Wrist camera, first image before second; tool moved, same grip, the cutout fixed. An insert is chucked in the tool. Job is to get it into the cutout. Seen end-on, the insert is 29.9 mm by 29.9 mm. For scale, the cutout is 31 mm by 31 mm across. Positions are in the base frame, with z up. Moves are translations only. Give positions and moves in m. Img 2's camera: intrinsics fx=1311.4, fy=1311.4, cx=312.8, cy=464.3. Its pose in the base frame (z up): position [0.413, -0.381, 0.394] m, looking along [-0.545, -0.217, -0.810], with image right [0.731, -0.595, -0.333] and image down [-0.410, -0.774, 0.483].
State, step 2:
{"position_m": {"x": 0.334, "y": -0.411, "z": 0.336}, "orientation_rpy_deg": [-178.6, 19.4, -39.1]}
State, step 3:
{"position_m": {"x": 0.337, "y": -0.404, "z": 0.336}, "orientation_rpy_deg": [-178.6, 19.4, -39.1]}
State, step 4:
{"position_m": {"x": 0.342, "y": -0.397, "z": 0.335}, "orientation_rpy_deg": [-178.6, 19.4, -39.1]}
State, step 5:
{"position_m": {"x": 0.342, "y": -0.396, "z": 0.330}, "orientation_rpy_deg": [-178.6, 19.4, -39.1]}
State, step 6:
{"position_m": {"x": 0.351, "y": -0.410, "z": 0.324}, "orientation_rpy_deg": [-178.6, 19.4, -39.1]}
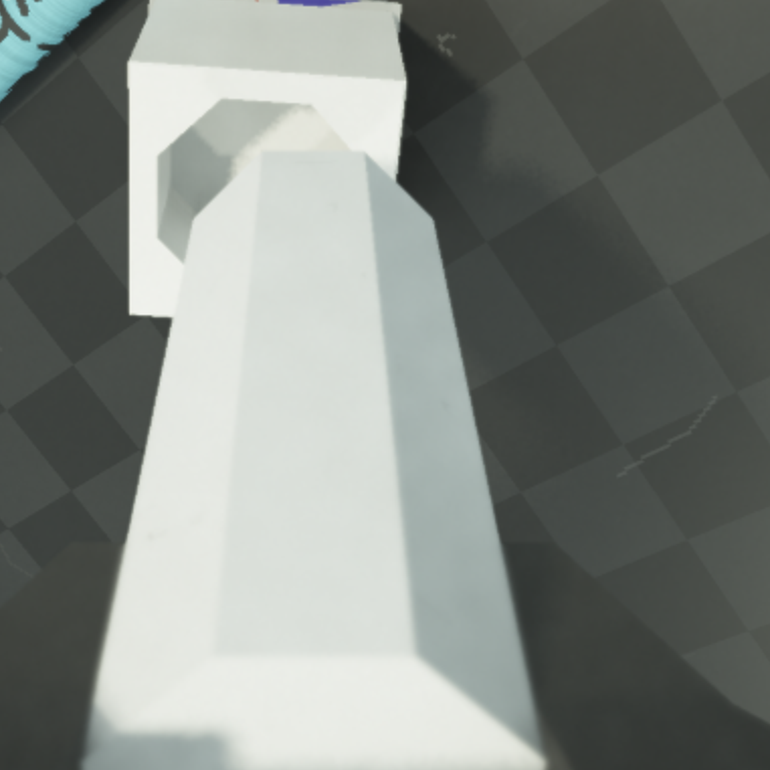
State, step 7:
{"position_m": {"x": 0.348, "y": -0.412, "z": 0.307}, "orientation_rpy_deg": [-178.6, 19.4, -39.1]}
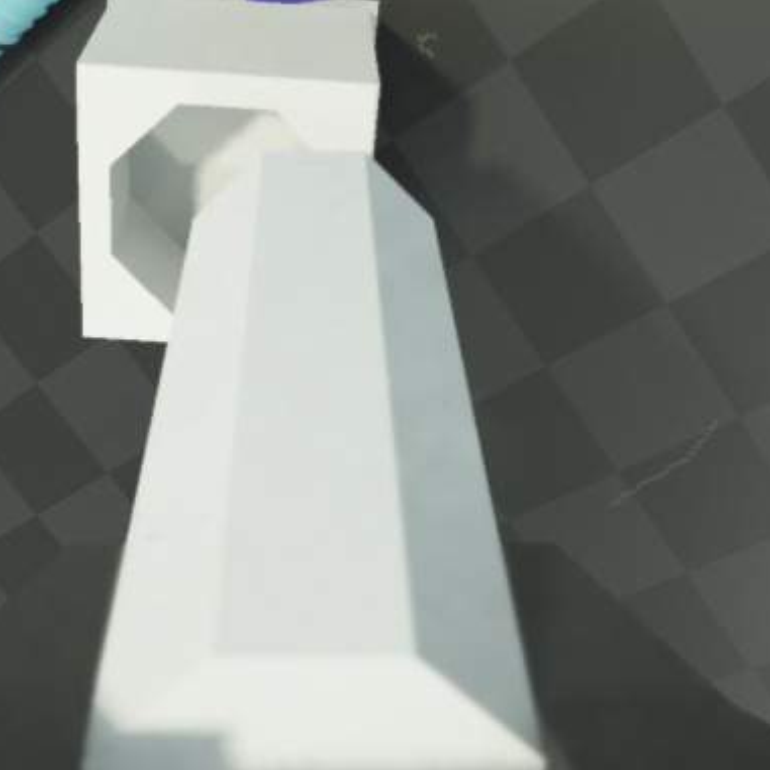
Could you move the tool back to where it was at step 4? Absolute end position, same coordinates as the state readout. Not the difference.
{"x": 0.342, "y": -0.397, "z": 0.335}
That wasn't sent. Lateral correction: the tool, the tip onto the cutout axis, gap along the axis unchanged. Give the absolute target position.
{"x": 0.339, "y": -0.404, "z": 0.311}
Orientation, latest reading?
[-178.6, 19.4, -39.1]
